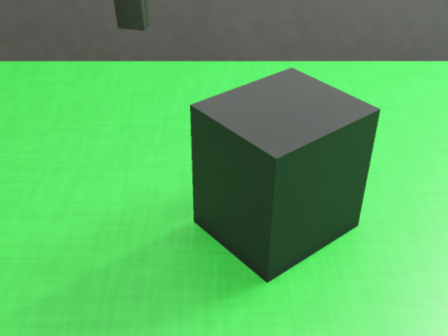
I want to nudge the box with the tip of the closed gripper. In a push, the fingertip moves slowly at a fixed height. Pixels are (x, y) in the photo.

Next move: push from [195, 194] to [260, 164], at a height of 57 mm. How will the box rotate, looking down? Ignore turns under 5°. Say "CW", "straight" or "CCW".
straight

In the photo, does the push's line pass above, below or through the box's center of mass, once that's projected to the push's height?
Through it

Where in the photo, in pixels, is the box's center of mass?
[280, 169]

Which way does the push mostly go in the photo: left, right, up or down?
right
